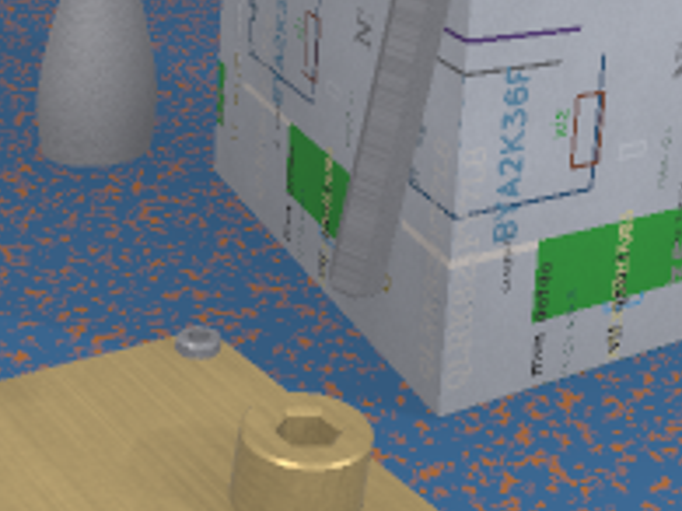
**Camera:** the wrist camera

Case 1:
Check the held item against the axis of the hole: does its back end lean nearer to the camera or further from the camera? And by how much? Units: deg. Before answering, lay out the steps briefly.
If it were straight, the held item would be seen about 66° from end-on
It's seen about 62° from end-on
Its back end leans 66 - 62 = 4° nearer to the camera, so its leading end points further from the camera
So: Nearer, 4°
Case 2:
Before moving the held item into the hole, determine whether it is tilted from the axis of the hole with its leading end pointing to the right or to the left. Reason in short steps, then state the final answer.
Leading end at (353, 285)
30 mm back along its center line: (414, 26)
If it were straight, that would be at (397, 18)
The difference has a component of 17.9 px to the right
At about 9.3 px/mm, that's 17.9 / 9.3 = 1.9 mm
Its back end leans asin(1.9 / 30) = 4° that way, so its leading end points to the left
So: Left
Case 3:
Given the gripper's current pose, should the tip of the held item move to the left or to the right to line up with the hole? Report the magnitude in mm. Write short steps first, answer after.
Leading end at (353, 285), hole at (307, 426)
Gap along the axis ≈ 15.5 mm
Pushed straight in, it lands at (332, 419)
Its miss has a component of 23.0 px to the right
Scale that way ≈ 9.12 px/mm
Offset = 23.0 / 9.12 = 2.5 mm
So: Left, 2.5 mm
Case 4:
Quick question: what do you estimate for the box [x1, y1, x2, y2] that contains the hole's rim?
[276, 410, 338, 443]
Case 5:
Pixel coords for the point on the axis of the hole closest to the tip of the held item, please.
(329, 290)
